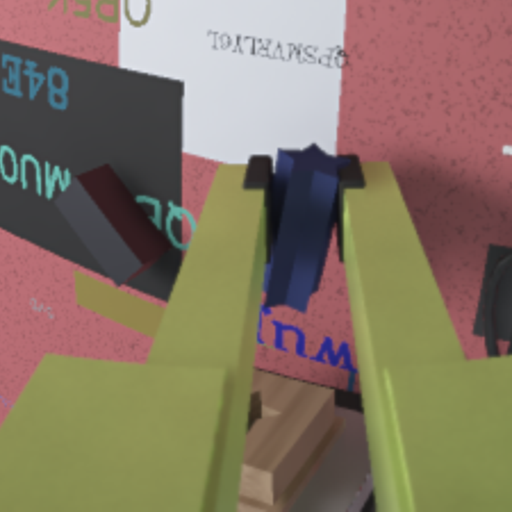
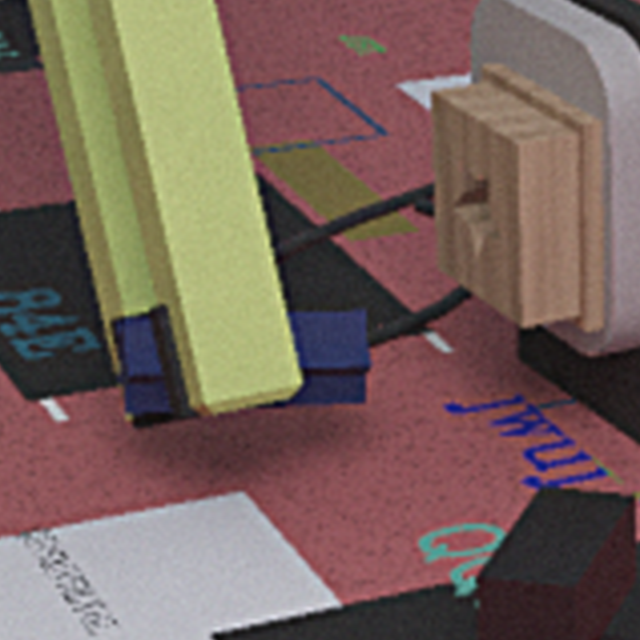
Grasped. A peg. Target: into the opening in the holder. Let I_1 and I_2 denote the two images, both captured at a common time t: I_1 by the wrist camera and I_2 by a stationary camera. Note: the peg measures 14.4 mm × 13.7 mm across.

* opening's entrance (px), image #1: (242,410)
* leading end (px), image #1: (285,293)
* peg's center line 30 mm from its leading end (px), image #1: (310,178)
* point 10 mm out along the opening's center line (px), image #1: (239,373)
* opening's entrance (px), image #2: (476,207)
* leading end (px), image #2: (362,353)
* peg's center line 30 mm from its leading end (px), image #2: (154,360)
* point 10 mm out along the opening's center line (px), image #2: (414,219)
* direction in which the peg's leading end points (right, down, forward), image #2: [0.90, -0.04, 0.42]
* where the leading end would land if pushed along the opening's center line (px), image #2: (478,329)
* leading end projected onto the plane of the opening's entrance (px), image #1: (287,362)
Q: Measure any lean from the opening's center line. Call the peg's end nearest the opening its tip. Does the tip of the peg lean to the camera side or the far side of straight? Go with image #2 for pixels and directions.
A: It leans to the camera side, by 11°.
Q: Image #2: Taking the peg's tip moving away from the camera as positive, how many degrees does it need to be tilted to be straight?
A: 11°
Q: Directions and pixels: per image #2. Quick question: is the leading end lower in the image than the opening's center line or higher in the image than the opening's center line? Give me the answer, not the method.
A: lower
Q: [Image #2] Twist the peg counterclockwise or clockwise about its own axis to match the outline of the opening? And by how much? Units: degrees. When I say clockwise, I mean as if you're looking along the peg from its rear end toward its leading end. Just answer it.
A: clockwise, 25°
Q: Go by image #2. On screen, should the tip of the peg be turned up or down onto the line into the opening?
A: up
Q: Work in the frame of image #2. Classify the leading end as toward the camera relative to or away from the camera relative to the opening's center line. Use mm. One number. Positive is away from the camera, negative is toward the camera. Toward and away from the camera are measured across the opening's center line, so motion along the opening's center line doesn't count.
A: 8
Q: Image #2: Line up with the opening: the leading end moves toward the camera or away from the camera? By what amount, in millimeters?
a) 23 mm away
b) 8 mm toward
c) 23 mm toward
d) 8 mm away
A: b
